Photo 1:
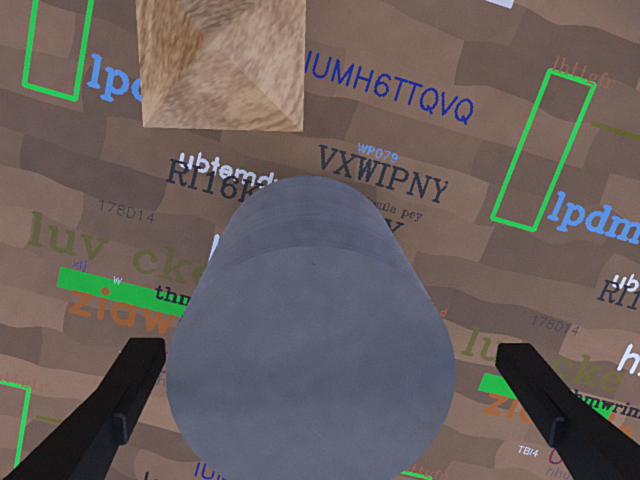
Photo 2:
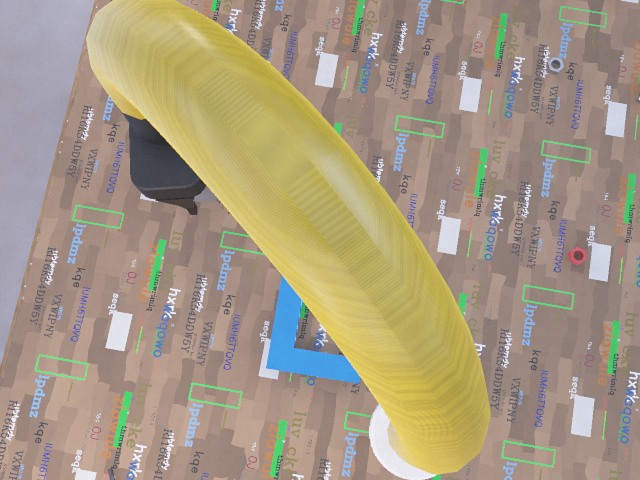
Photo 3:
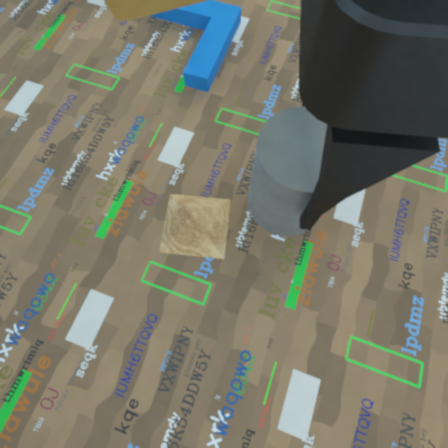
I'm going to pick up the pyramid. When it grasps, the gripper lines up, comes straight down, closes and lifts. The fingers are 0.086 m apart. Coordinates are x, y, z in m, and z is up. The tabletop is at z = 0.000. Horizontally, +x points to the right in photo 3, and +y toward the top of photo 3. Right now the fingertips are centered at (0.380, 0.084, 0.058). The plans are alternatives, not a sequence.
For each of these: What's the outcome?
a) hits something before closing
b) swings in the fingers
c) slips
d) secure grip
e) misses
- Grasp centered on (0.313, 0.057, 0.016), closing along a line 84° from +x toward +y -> e
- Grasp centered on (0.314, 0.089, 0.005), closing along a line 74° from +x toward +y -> a
